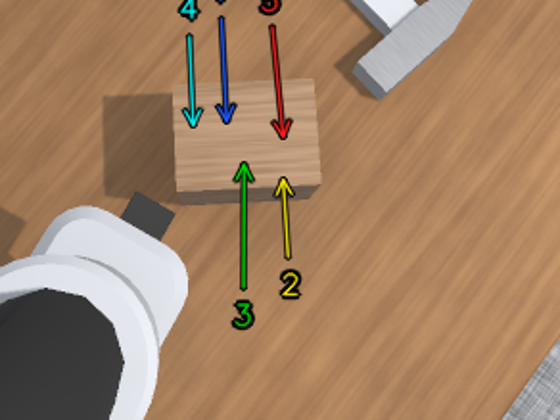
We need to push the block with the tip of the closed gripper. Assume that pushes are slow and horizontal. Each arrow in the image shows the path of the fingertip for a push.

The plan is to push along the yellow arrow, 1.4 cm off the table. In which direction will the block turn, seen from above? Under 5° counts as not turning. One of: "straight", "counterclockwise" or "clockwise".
counterclockwise
